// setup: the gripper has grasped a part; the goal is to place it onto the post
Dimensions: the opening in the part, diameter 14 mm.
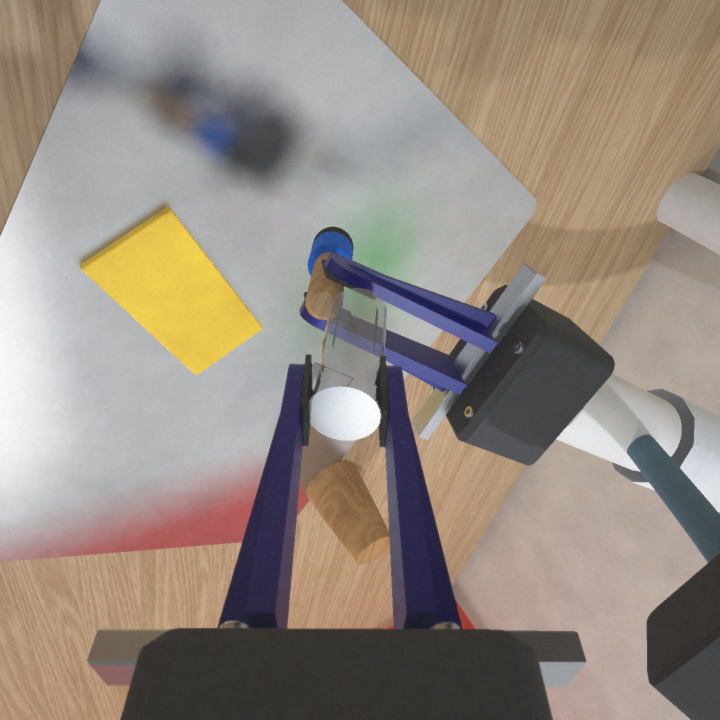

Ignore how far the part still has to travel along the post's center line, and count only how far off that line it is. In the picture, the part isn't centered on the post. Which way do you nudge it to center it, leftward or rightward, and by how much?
Leftward, 13 mm

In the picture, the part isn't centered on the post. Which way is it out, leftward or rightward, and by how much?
Rightward, 13 mm

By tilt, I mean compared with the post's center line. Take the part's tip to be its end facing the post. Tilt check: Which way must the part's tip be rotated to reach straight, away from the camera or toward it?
The tip must be rotated 12° away from the camera.

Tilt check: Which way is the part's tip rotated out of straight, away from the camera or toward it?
The tip is rotated 12° toward the camera.

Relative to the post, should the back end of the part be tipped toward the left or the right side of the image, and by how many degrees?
Toward the right side, 4 degrees

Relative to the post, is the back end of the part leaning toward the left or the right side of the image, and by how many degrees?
Toward the left side, 4 degrees
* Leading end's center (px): [358, 312]
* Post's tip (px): [323, 304]
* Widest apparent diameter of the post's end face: 27 px
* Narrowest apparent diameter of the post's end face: 25 px
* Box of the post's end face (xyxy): [310, 291, 337, 316]
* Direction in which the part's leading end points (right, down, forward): [0.08, -0.62, 0.78]
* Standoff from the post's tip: 2 mm
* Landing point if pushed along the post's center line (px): [358, 310]
